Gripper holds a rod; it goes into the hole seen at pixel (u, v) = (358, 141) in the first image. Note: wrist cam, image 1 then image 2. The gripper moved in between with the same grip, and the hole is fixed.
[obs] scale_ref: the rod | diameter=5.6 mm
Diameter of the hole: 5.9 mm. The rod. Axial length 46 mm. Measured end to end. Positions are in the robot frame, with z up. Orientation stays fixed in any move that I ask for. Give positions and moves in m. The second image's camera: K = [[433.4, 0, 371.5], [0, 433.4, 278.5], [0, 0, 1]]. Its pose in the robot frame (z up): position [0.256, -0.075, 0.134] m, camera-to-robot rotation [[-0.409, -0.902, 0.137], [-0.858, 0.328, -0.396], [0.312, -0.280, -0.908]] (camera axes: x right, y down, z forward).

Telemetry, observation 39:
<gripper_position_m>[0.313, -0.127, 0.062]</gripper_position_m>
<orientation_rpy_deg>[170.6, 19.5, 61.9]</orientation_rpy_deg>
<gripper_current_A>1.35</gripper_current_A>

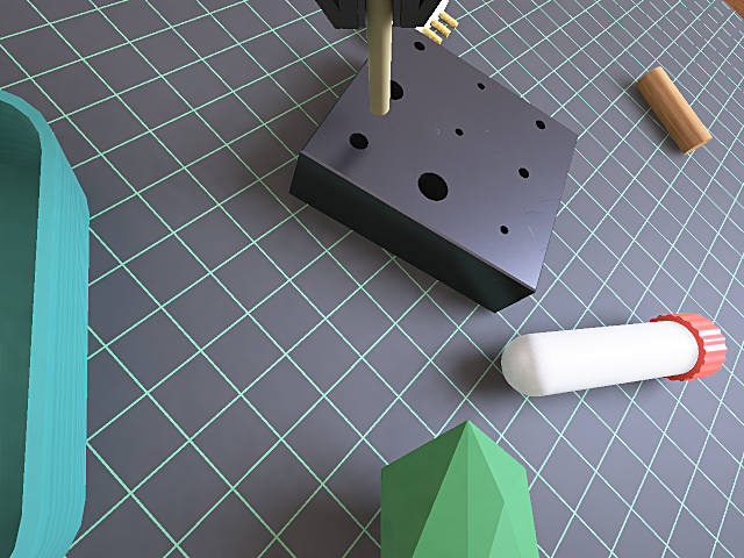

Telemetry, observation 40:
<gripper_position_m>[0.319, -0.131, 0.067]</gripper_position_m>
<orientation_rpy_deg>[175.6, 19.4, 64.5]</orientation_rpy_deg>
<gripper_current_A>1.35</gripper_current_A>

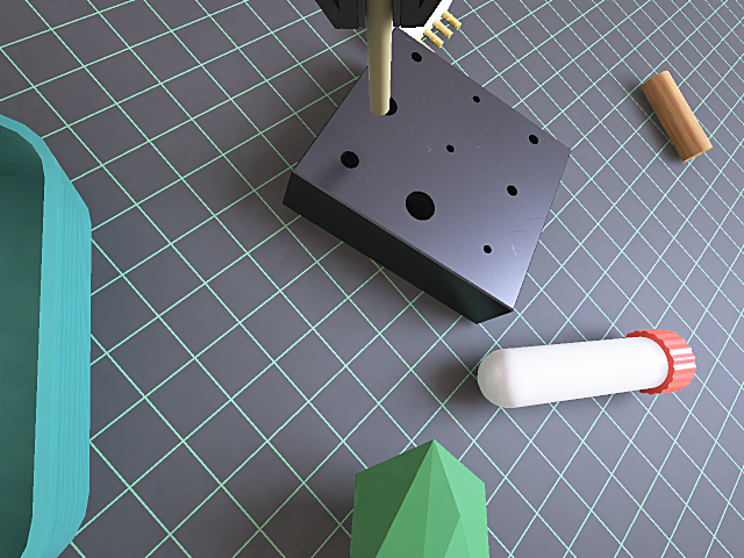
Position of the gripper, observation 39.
[0.313, -0.127, 0.062]
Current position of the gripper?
[0.319, -0.131, 0.067]
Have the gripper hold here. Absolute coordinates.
[0.319, -0.131, 0.067]
